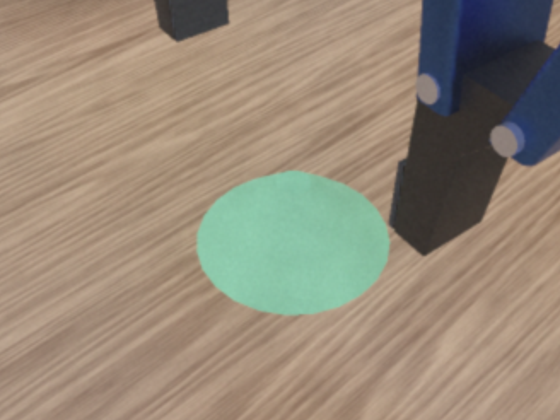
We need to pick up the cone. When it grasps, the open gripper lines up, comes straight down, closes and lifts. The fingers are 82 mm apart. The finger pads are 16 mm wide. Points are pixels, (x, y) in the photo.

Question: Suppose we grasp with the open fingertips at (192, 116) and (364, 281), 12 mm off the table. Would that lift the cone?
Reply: No.
